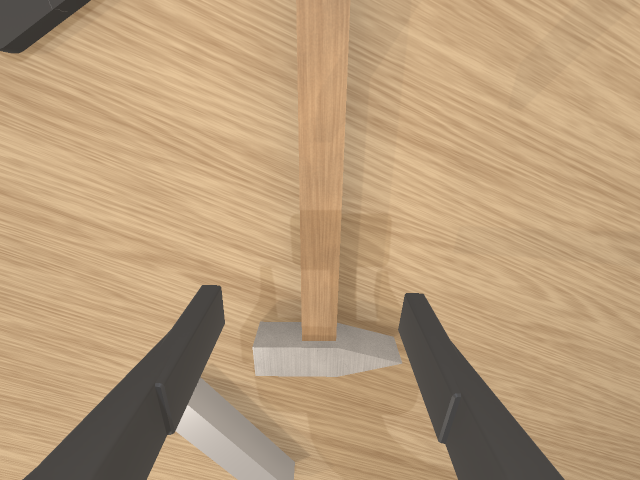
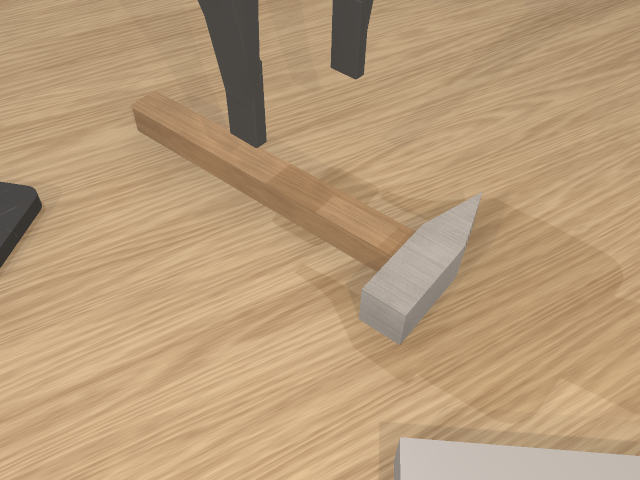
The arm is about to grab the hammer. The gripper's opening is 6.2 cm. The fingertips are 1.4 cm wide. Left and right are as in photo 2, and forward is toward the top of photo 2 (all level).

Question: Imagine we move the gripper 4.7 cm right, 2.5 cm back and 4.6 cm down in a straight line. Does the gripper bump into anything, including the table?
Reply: No.
